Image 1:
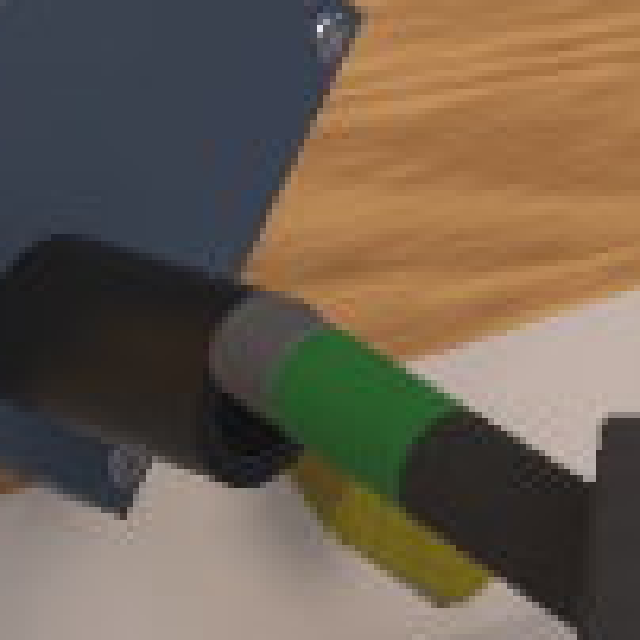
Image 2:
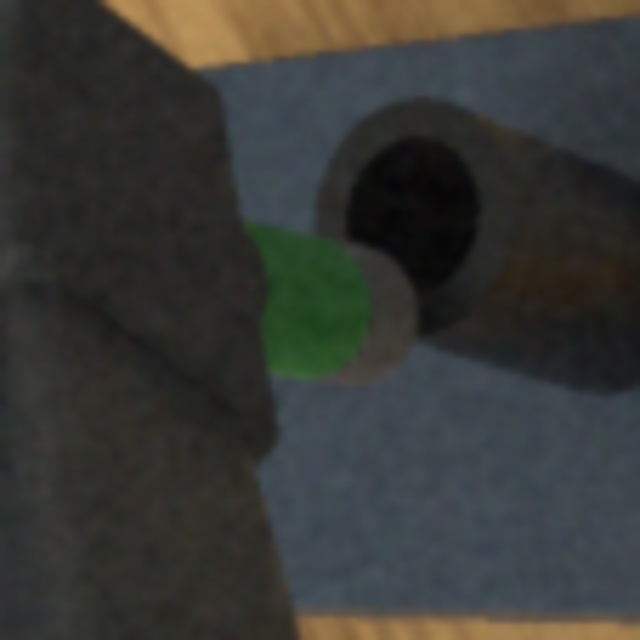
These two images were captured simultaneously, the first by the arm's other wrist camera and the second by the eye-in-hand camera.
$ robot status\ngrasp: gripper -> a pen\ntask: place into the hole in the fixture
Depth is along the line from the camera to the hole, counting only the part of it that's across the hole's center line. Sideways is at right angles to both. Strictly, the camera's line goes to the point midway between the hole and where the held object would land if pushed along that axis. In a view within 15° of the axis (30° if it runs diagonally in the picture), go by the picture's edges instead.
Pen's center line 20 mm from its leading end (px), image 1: (386, 427)

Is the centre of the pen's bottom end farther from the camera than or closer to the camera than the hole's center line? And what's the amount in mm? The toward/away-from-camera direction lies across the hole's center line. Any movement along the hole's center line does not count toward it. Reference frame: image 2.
0.5 mm farther
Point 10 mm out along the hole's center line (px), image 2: (338, 189)
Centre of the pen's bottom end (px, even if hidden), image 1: (251, 339)
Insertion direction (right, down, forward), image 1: [-0.83, -0.15, 0.54]

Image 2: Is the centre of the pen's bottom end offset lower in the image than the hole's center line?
Yes
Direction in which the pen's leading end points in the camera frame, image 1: [-0.70, -0.27, 0.66]

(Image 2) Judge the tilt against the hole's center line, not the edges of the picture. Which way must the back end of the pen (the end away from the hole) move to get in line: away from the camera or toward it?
Away from the camera

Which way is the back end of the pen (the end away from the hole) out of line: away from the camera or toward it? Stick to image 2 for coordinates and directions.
Toward it
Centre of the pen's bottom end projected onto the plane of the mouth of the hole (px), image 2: (377, 321)
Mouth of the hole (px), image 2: (411, 215)
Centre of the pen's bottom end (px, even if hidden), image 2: (359, 316)
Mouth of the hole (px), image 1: (266, 393)
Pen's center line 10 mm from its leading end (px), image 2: (307, 306)
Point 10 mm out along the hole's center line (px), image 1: (346, 420)
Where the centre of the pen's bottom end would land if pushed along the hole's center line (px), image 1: (232, 333)

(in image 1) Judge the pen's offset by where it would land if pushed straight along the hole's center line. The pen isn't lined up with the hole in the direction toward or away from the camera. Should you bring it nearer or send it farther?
Farther

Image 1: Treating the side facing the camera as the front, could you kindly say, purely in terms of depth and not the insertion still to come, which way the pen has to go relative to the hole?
Toward the back

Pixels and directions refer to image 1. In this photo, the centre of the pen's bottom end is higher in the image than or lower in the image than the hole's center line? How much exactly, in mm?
4.1 mm higher

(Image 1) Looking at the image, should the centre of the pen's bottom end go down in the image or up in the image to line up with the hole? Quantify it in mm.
4.1 mm down

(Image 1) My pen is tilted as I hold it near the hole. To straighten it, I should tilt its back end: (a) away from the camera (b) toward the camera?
a

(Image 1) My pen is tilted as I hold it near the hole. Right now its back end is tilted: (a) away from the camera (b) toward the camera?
b
